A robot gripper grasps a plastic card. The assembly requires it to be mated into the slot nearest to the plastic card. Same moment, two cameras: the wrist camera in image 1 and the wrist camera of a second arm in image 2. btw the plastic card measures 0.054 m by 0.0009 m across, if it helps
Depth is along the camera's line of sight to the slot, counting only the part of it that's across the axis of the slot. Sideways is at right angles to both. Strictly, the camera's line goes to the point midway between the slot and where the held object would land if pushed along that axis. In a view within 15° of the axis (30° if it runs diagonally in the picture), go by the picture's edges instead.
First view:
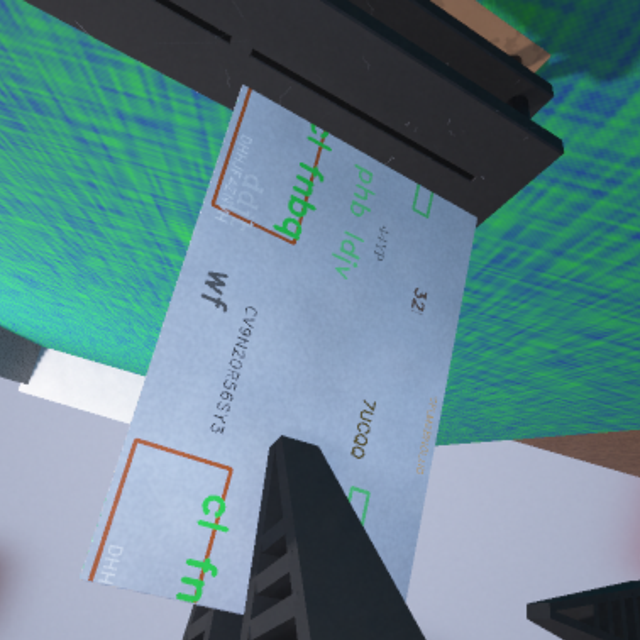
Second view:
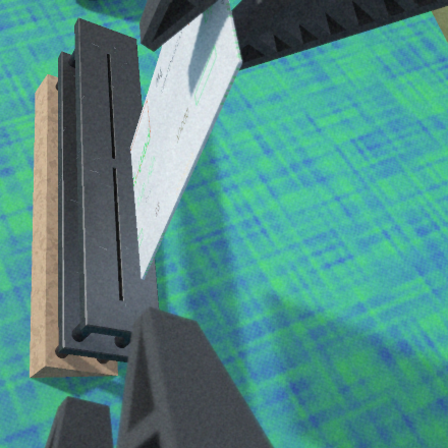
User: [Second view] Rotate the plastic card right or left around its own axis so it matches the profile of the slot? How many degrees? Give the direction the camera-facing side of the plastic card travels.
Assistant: 0.0°
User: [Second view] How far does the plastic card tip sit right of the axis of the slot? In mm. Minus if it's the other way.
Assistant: 0.4
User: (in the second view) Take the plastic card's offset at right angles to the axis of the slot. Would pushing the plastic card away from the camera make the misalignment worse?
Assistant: Yes
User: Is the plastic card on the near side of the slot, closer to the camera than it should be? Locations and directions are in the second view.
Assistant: No
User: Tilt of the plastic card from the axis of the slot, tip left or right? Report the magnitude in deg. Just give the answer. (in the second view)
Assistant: Right, 12.6°
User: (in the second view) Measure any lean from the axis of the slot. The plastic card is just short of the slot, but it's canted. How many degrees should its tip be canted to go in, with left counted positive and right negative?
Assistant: +12.6°
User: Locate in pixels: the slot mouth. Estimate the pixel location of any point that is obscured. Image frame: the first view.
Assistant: [371, 121]
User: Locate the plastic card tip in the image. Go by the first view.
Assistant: [369, 157]
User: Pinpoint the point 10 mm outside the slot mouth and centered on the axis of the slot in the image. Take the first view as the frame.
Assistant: [369, 154]
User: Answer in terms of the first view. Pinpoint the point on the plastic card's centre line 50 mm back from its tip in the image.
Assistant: [308, 399]
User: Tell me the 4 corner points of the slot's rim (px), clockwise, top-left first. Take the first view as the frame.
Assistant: [258, 52], [471, 175], [467, 179], [255, 58]
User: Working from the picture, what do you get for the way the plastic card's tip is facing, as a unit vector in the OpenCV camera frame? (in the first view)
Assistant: [0.25, -0.94, 0.24]
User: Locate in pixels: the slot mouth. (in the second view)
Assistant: [118, 230]
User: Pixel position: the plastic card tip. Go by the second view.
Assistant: [136, 209]
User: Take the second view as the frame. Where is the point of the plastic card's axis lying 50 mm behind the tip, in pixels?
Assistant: [178, 97]
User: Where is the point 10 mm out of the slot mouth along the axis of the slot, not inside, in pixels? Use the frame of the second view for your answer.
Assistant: [131, 214]
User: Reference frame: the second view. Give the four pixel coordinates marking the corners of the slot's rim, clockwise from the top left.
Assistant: [113, 169], [116, 170], [123, 297], [119, 297]
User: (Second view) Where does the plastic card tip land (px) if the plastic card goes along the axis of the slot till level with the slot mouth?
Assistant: [120, 229]
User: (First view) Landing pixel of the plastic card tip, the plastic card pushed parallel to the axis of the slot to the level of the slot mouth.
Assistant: [371, 116]
